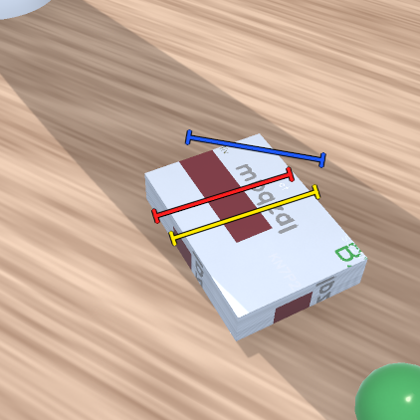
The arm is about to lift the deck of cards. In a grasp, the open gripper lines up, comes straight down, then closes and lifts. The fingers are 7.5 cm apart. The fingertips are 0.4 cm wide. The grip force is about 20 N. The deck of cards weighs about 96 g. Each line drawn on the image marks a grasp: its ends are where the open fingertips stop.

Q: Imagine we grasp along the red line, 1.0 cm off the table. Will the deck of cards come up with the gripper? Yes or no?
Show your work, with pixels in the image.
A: Open fingertips: (155, 216) and (290, 174)
Way in: clear.
The fingers overlap it by 0.9 cm from their tips.
Width at the pads: 6.7 cm
Once gripped, the pads press on it about 5° from head-on.
Weight: about 96 g
Center of mass: (248, 226), 2.3 cm horizontally from the middle of where it's gripped
The pads can hold that.
Answer: Yes
